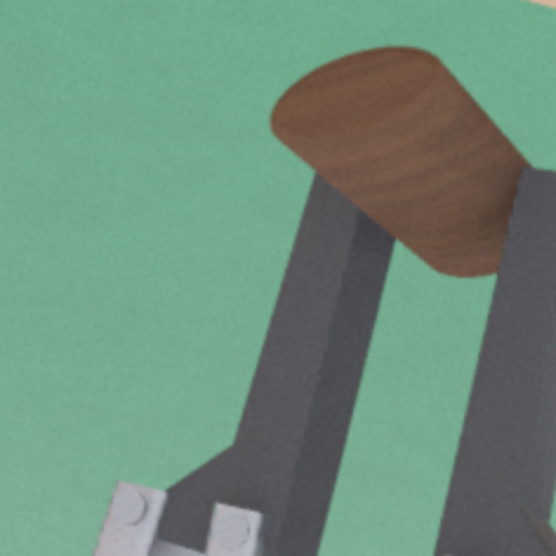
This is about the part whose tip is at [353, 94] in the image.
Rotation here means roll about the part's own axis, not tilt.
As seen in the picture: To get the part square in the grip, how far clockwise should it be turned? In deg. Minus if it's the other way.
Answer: 26
